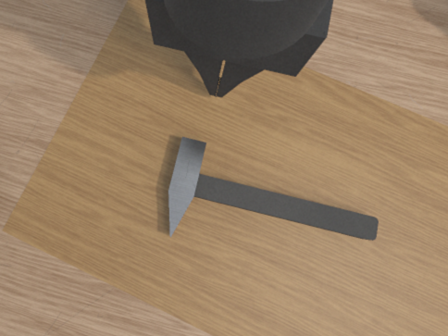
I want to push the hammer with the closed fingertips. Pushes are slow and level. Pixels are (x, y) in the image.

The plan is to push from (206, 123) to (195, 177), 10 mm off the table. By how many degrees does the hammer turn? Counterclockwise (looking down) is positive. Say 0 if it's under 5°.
0
